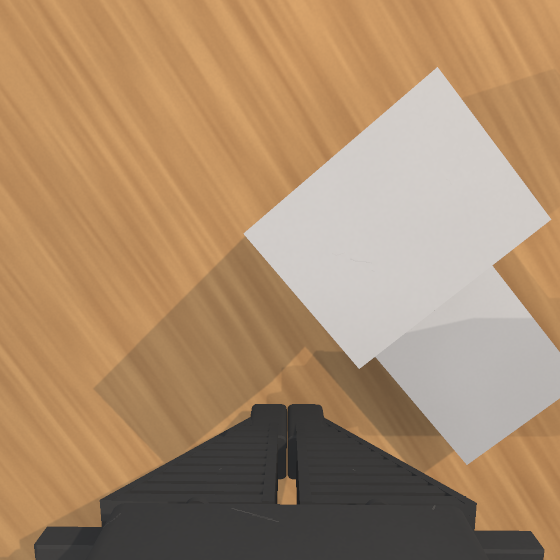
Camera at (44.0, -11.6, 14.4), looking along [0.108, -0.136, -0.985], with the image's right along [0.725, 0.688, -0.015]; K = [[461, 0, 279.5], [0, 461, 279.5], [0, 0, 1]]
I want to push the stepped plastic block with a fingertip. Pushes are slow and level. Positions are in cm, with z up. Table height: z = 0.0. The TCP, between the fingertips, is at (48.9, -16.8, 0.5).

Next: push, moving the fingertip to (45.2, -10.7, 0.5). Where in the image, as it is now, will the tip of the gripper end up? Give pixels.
(339, 204)

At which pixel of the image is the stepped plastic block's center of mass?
(396, 262)

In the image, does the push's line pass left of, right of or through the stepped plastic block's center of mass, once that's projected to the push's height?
Left of it

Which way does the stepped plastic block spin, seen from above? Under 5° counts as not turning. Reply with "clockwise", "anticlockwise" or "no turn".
clockwise

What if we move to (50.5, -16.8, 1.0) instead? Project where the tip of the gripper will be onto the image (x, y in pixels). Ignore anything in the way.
(322, 461)

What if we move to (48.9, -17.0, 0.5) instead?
(282, 426)
